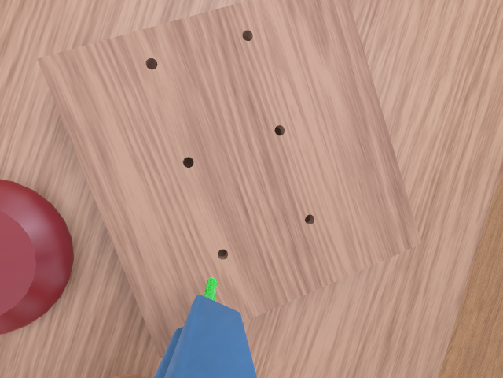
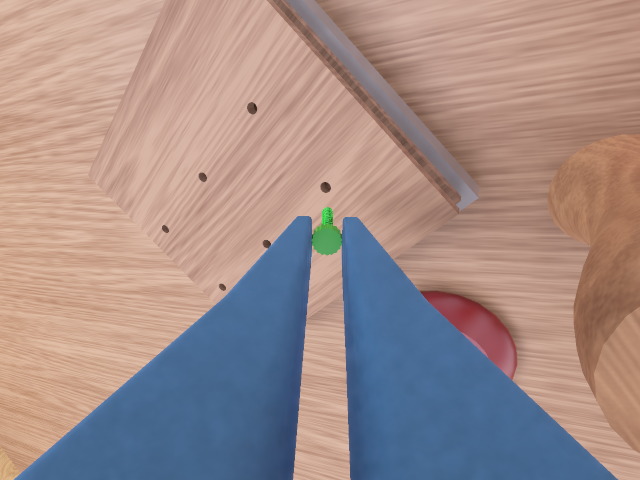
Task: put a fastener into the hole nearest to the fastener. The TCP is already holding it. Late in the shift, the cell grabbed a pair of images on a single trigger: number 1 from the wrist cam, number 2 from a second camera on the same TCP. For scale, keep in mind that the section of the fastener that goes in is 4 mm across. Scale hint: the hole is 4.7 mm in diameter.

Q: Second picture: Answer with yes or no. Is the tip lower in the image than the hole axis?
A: Yes
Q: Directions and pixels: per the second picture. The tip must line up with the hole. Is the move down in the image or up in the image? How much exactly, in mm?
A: Up, 2.4 mm
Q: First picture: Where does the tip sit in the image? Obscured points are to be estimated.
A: (212, 281)
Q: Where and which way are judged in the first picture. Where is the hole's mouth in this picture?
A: (222, 254)
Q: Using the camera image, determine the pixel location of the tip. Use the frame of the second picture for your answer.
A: (327, 211)
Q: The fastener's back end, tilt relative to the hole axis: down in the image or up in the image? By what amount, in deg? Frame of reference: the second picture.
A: 0°
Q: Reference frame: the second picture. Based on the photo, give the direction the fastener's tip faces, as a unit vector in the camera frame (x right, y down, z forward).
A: [0.04, -0.47, 0.88]
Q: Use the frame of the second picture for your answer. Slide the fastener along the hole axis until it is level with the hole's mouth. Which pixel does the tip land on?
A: (343, 195)
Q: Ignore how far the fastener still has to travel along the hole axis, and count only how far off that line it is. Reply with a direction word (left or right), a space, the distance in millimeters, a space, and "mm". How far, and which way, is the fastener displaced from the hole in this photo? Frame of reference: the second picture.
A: right 7.6 mm
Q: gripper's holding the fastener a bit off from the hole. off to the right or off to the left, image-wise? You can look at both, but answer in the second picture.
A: to the right
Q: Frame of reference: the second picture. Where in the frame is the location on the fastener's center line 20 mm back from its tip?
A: (327, 236)
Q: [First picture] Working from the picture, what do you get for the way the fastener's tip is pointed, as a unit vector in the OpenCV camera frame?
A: [0.00, -0.33, 0.94]
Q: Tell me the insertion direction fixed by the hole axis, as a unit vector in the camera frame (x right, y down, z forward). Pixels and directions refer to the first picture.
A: [-0.16, -0.04, 0.99]
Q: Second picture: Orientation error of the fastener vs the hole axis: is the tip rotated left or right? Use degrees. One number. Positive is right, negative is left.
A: -19
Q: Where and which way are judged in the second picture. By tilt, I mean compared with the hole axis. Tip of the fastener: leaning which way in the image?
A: Left
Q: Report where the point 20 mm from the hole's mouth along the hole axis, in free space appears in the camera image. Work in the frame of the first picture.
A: (227, 267)
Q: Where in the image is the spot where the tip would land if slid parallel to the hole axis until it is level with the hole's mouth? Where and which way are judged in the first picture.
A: (210, 267)
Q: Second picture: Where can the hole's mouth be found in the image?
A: (325, 187)
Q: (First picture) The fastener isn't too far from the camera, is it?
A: Yes, it is.
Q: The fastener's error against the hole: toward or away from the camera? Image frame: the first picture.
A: Away
